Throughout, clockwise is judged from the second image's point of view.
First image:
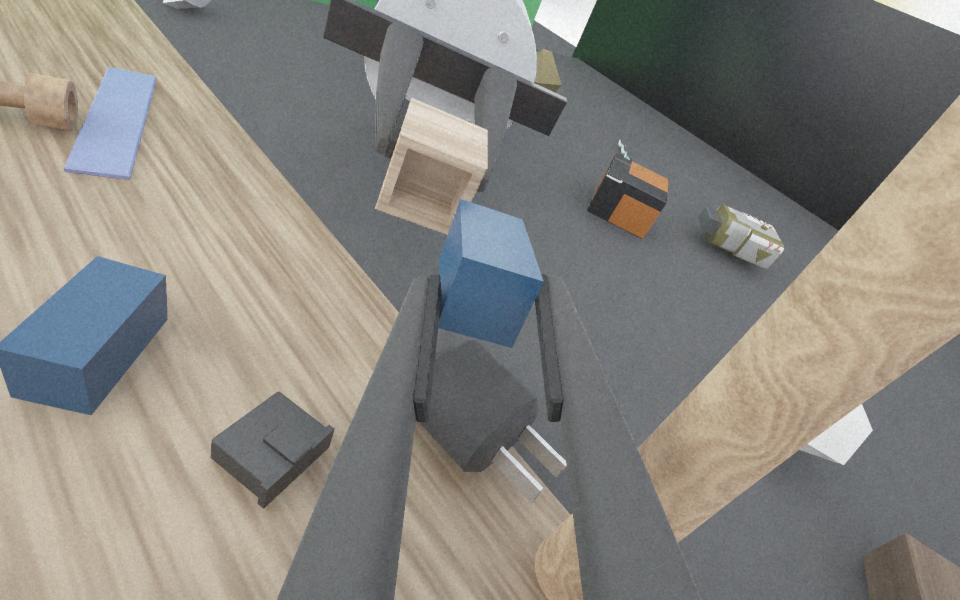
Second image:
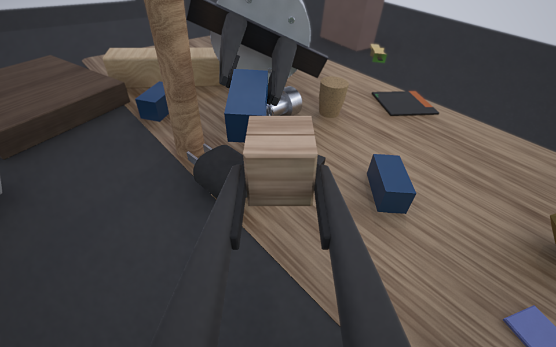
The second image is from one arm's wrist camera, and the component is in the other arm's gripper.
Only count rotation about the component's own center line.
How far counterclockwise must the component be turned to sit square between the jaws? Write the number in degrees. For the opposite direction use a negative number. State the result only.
-20.3

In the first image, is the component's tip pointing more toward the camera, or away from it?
Away
